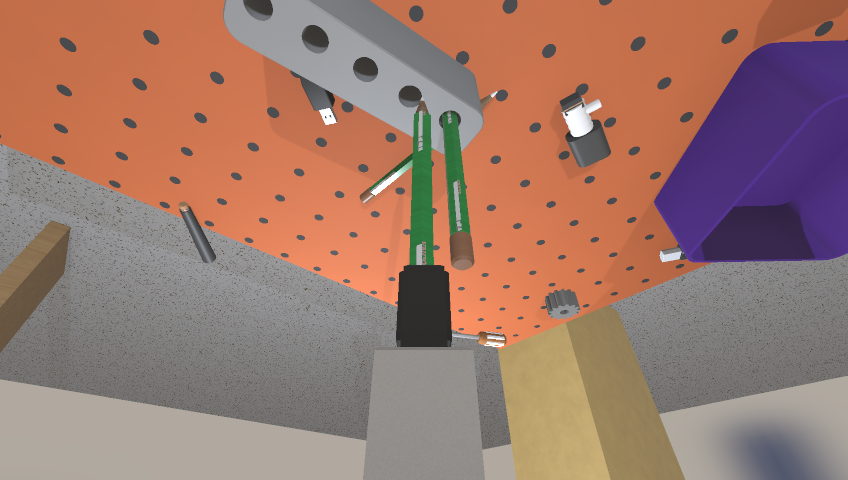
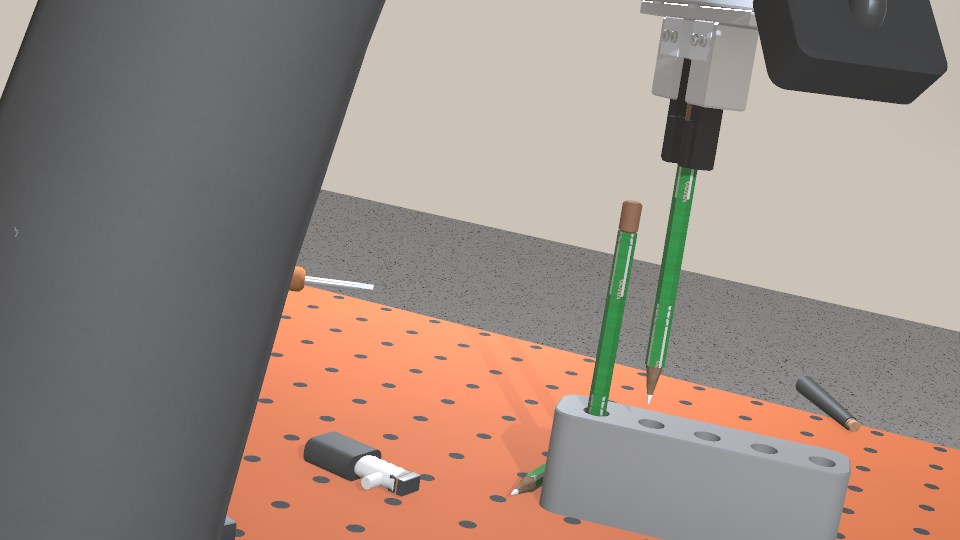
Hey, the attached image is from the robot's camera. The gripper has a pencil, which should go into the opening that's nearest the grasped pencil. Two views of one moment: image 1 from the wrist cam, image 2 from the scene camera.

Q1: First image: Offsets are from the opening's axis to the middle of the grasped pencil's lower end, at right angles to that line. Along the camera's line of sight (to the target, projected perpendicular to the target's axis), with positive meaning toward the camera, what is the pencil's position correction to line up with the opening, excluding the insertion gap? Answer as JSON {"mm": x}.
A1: {"mm": -5.8}
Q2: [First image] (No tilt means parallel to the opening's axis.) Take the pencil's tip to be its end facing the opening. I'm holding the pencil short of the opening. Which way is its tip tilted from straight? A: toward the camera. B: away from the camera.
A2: A
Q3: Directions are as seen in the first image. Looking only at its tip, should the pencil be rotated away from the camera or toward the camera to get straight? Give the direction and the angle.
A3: Away from the camera, 2°
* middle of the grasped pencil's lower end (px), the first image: (422, 98)
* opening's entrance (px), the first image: (410, 96)
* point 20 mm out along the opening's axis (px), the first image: (409, 116)
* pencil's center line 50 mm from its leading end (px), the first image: (421, 162)
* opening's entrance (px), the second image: (651, 423)
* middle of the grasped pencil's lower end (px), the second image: (648, 403)
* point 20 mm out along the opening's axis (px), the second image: (658, 383)
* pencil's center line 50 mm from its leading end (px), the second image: (665, 298)
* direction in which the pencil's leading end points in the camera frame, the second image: [-0.14, 0.97, 0.19]
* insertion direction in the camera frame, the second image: [-0.15, 0.96, 0.22]
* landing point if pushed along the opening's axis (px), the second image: (643, 427)
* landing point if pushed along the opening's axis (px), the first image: (422, 86)
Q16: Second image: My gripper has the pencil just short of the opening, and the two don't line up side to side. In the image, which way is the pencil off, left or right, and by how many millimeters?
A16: Left, 3.1 mm
